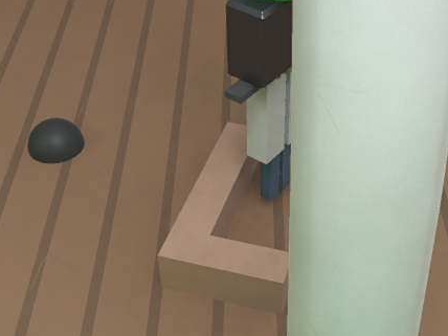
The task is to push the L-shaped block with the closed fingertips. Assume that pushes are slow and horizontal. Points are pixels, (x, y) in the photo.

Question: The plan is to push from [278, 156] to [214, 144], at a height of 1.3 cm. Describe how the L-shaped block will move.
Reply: It slides, and turns counterclockwise by about 25° (seen from above).
